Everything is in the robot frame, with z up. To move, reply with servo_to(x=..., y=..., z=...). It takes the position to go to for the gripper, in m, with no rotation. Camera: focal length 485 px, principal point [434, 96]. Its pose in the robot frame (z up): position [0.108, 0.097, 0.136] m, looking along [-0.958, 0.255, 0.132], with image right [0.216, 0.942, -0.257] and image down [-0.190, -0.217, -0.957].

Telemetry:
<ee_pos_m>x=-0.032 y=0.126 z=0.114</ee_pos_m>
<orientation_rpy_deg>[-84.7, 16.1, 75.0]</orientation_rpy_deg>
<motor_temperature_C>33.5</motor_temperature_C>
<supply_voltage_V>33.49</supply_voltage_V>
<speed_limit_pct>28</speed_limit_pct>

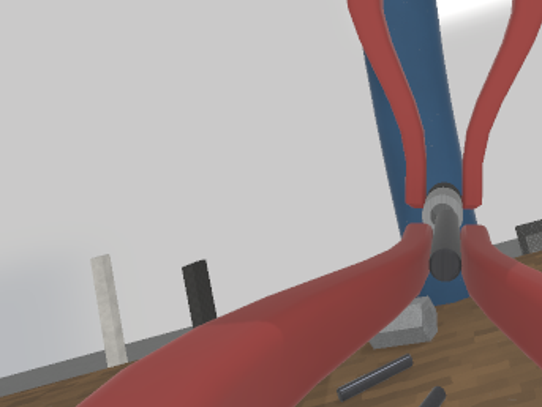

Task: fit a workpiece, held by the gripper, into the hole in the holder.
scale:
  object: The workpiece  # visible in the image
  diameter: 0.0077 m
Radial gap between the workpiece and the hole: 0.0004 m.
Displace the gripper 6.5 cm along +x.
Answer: servo_to(x=0.033, y=0.126, z=0.114)
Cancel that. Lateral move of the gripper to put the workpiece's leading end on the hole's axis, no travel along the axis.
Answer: servo_to(x=-0.032, y=0.125, z=0.115)
